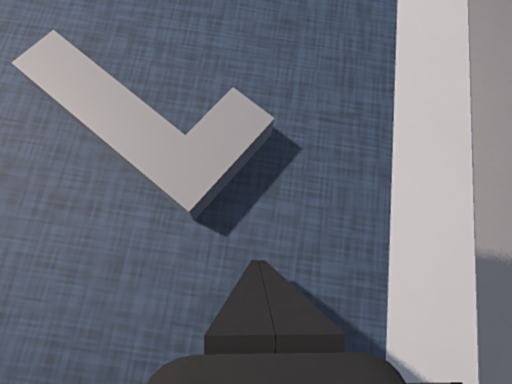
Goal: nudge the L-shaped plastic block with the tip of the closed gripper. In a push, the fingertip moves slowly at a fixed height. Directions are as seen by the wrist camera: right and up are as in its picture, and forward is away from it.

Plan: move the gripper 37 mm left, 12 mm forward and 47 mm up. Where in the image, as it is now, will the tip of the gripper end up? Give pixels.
(185, 176)

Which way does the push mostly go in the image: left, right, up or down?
up

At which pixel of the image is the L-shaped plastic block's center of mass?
(147, 126)

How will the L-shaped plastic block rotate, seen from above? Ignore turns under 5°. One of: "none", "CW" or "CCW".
none
